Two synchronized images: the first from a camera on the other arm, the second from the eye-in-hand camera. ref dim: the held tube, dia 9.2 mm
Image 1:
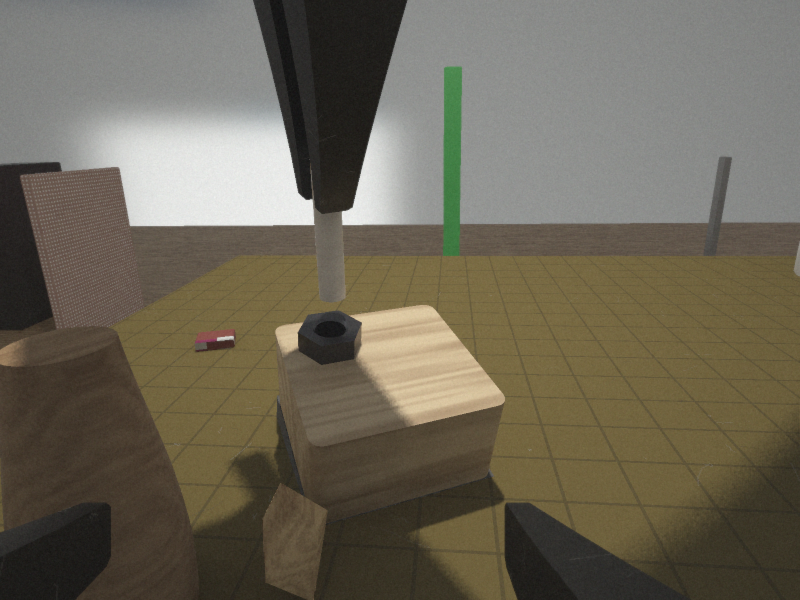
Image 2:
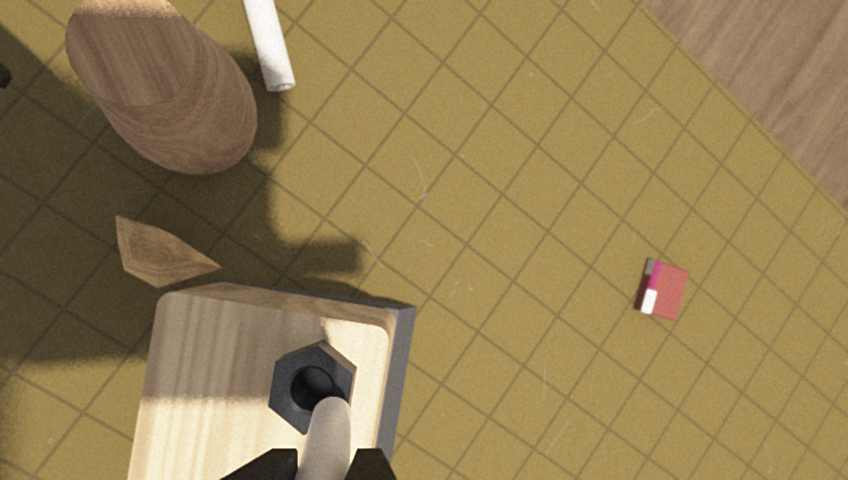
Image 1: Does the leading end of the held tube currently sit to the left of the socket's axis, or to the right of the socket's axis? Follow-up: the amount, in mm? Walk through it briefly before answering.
Tip at (332, 296), socket at (330, 327)
Gap along the axis ≈ 7.7 mm
Pushed straight in, it lands at (332, 315)
Its miss has a component of 2.1 px to the right
Scale that way ≈ 2.85 px/mm
Offset = 2.1 / 2.85 = 0.7 mm
Answer: 0.7 mm right
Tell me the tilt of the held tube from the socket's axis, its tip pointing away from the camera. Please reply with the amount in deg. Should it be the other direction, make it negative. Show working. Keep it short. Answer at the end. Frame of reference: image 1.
If it were straight, the held tube would be seen about 59° from end-on
It's seen about 65° from end-on
Its tail end leans 65 - 59 = 6° further from the camera, so its tip points nearer to the camera
Answer: -6
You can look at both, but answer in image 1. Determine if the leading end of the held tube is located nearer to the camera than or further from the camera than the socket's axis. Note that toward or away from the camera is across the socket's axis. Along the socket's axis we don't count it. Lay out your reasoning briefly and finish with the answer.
Image 1: tip at (332, 296), socket at (330, 327)
Image 2: tip at (332, 416), socket at (310, 390)
Let g be the gap along the axis, d the offset away from image 1's camera, and s the offset to the right in image 1
s ≈ 0.7 mm
In image 1 it looks 10.7 mm out along the axis: 0.83 g + 0.56 d = 10.7
In image 2 it looks 7.7 mm across the axis (right is positive): 0.98 d + 0.21 s = 7.7
Solving: g = 7.7 mm, d = 7.7 mm
Answer: Further
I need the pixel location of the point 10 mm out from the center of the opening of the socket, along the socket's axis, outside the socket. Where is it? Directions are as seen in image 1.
(330, 302)
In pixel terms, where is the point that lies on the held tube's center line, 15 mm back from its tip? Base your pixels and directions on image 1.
(330, 256)
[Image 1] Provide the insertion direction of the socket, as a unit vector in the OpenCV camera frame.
[-0.07, 0.86, 0.51]
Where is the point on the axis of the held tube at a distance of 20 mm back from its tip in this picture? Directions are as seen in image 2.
(327, 450)
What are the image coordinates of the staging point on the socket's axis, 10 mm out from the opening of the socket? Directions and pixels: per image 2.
(301, 403)
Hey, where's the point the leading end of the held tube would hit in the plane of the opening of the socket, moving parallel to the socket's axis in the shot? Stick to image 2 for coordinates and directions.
(337, 406)
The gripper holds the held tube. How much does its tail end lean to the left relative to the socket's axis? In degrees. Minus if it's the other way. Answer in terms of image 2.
-7
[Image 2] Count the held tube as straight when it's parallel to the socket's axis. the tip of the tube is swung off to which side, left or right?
left
